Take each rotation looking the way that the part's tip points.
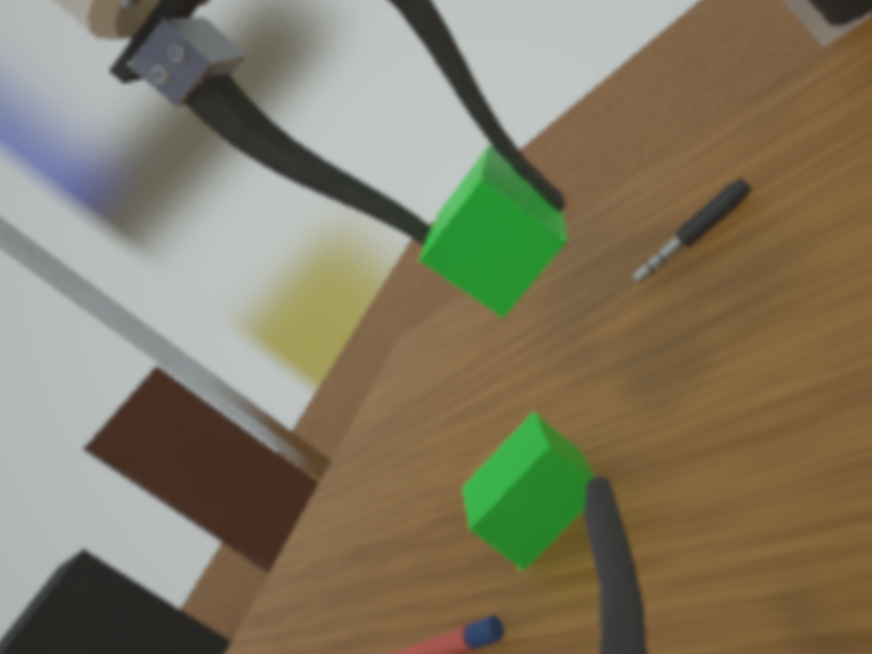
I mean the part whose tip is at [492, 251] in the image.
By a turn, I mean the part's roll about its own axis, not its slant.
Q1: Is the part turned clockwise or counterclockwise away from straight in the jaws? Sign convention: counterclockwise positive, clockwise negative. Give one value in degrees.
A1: -7.7
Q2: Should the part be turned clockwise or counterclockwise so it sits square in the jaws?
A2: counterclockwise
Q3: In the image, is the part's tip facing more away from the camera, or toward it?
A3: toward
